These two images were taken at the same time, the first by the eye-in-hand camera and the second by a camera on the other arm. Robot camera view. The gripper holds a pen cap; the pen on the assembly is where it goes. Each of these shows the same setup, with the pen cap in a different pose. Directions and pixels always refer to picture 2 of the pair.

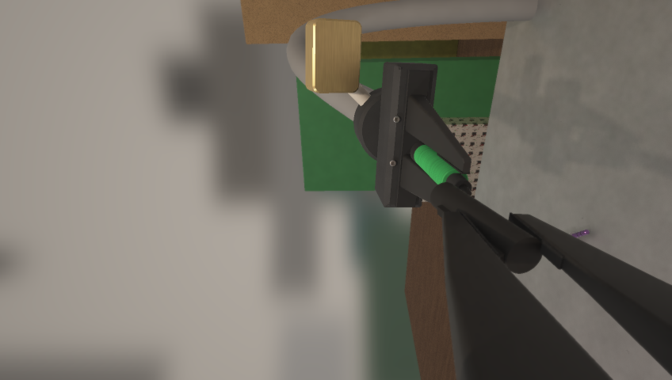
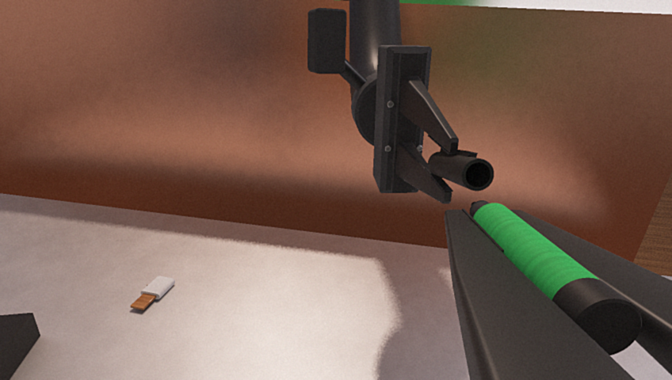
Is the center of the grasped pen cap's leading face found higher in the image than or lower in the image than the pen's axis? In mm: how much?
Higher, 13.0 mm
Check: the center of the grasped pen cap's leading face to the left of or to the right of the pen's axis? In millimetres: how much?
Right, 0.5 mm

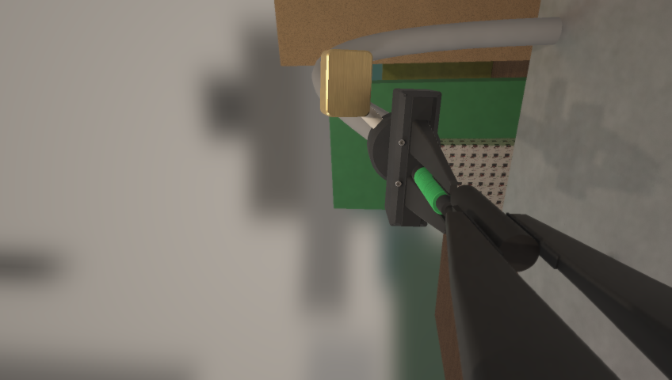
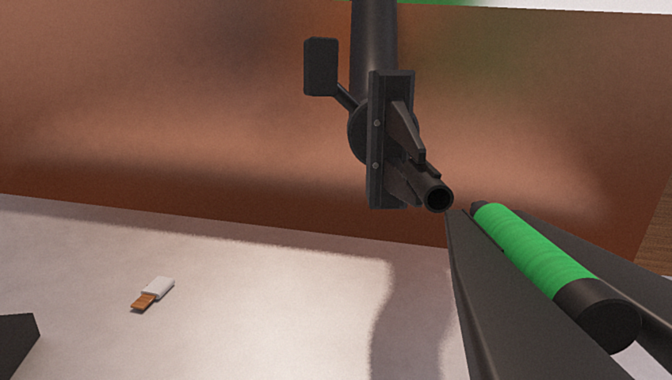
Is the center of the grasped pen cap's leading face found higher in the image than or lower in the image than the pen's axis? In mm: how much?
Lower, 0.9 mm
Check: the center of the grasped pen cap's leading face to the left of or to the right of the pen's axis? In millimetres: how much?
Left, 12.4 mm

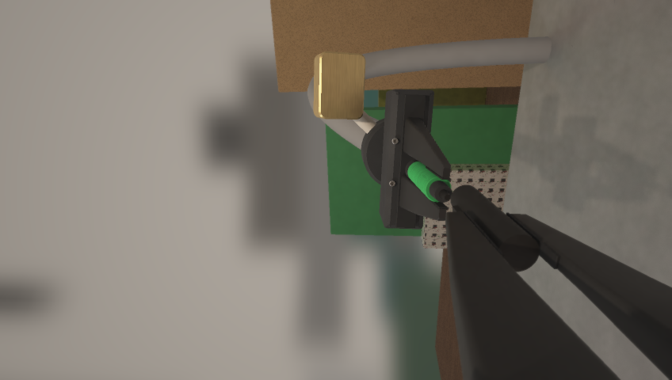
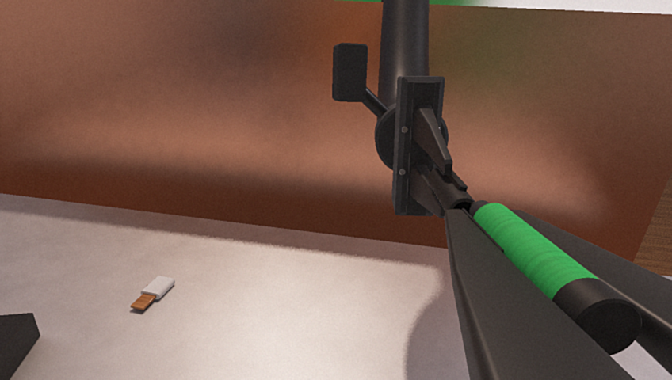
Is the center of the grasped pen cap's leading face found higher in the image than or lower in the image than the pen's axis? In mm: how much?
Lower, 6.2 mm
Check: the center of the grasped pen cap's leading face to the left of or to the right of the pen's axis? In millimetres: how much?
Left, 1.5 mm

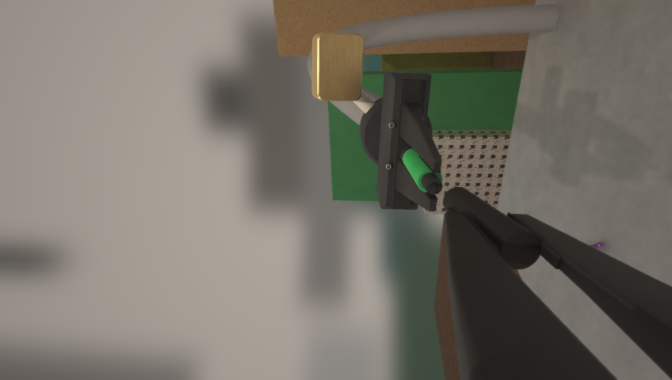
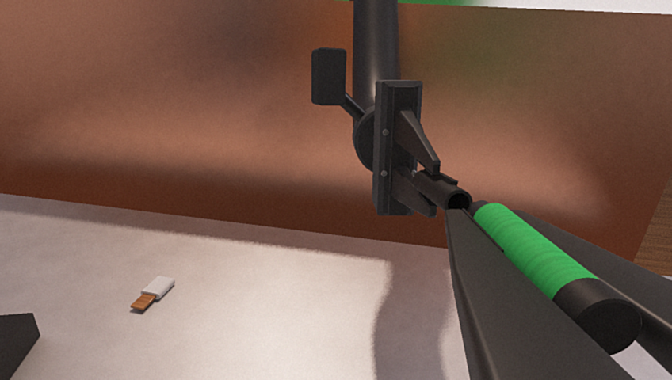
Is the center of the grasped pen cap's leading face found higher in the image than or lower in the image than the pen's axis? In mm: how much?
Lower, 5.3 mm
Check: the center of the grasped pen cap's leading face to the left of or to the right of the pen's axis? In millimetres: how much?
Left, 1.0 mm
